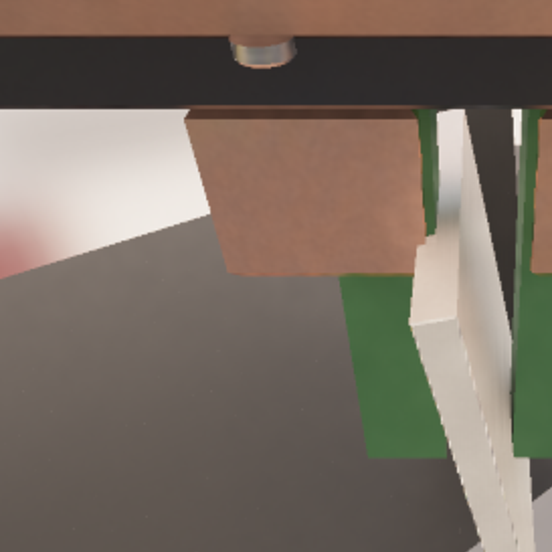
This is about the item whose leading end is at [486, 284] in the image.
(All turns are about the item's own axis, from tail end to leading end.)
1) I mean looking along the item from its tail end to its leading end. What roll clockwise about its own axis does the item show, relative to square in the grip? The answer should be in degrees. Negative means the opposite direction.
-12

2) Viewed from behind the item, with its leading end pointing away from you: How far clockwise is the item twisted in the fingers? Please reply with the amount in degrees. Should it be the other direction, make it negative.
-12

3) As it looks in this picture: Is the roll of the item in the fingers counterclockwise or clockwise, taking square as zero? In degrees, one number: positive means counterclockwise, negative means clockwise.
+12
